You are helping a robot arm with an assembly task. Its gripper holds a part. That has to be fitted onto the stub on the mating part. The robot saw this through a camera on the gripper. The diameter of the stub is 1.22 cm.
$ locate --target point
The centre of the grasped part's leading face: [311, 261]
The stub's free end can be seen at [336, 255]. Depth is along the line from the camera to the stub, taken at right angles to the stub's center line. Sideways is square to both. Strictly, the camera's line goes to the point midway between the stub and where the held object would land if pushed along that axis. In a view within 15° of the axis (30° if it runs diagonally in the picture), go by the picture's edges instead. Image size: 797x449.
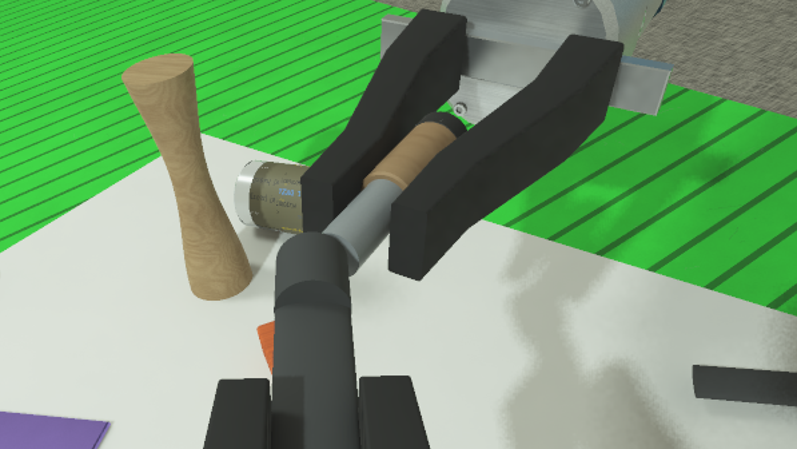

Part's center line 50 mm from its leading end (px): [315, 424]
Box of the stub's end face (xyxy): [313, 233, 359, 277]
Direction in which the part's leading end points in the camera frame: [0.01, -0.66, 0.75]

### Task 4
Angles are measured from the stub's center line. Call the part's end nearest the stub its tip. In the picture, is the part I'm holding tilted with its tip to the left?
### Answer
Yes

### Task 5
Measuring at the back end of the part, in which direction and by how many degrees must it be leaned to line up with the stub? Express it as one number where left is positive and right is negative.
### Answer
+25°
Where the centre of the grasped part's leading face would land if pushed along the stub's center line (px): [321, 251]
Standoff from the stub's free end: 4.4 mm
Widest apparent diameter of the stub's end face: 52 px
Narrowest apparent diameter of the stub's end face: 36 px

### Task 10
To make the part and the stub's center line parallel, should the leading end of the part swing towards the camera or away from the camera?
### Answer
Towards

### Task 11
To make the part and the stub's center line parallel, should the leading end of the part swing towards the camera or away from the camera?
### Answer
Towards

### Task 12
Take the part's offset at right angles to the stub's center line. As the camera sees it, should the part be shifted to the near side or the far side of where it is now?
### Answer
the near side
